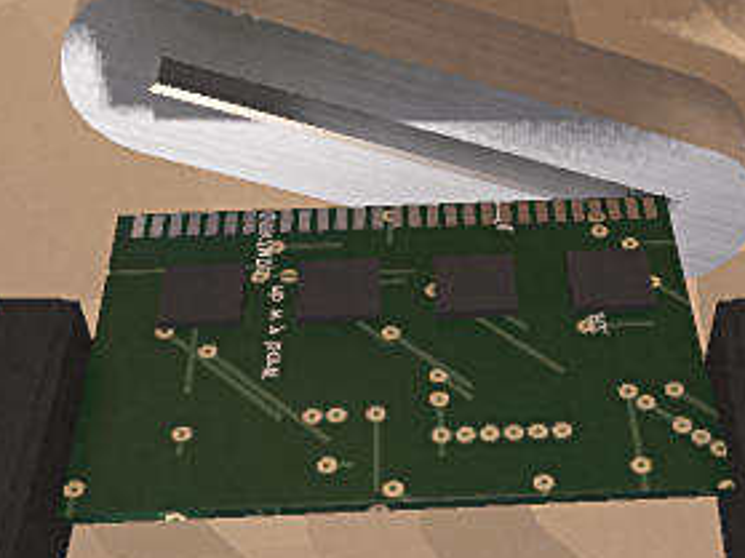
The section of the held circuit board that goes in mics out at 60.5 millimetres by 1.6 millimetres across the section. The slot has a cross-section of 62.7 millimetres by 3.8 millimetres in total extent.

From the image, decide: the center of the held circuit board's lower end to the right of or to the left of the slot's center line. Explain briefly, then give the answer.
Leading end at (394, 209), slot at (425, 147)
Gap along the axis ≈ 11.9 mm
Pushed straight in, it lands at (397, 140)
Its miss has a component of 28.4 px to the left
Scale that way ≈ 8.53 px/mm
Offset = 28.4 / 8.53 = 3.3 mm
Answer: left
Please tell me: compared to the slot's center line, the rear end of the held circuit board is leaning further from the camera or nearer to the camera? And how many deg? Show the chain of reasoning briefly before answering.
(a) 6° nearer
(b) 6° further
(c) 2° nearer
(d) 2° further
Leading end at (394, 209)
30 mm back along its center line: (397, 412)
If it were straight, that would be at (383, 421)
The difference has a component of 8.2 px nearer to the camera
At about 6.48 px/mm, that's 8.2 / 6.48 = 1.3 mm
Its rear end leans asin(1.3 / 30) = 2° that way, so its leading end points further from the camera
Answer: c
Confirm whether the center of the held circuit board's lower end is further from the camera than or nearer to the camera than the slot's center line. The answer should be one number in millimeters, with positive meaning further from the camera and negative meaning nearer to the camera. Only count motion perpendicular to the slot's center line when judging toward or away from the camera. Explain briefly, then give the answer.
Leading end at (394, 209), slot at (425, 147)
Gap along the axis ≈ 11.9 mm
Pushed straight in, it lands at (397, 140)
Its miss has a component of 5.6 px nearer to the camera
Scale that way ≈ 6.68 px/mm
Offset = 5.6 / 6.68 = 0.8 mm
Answer: -0.8
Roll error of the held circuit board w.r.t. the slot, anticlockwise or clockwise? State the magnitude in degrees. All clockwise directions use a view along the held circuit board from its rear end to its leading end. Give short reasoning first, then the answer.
Across its leading end, its midline runs from (129, 219) to (655, 200)
Matched to the slot, that would run from (126, 145) to (632, 266)
So it's rolled about 20° anticlockwise
Answer: anticlockwise, 20°
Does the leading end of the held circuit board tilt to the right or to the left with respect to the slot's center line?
left
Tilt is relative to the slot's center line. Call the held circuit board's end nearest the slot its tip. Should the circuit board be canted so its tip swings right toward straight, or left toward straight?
Right
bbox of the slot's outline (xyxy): [155, 60, 672, 224]
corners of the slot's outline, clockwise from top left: (161, 60), (672, 203), (659, 224), (155, 87)
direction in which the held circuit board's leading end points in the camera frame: [-0.05, -0.74, 0.67]
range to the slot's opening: 15.5 cm
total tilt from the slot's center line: 4°
